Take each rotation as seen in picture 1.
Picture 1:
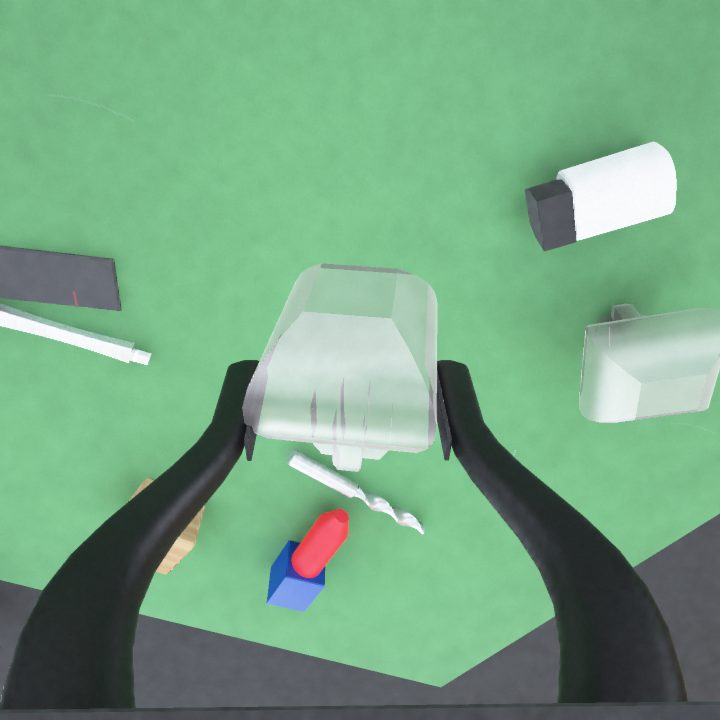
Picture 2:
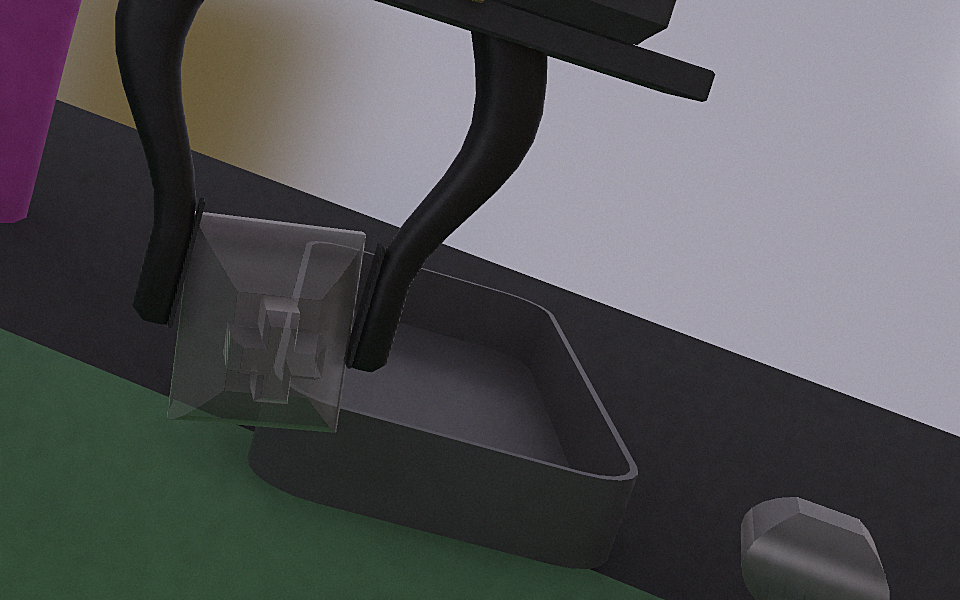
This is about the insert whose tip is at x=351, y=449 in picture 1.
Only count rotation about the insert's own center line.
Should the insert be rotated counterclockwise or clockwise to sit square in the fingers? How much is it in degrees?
counterclockwise, 8°
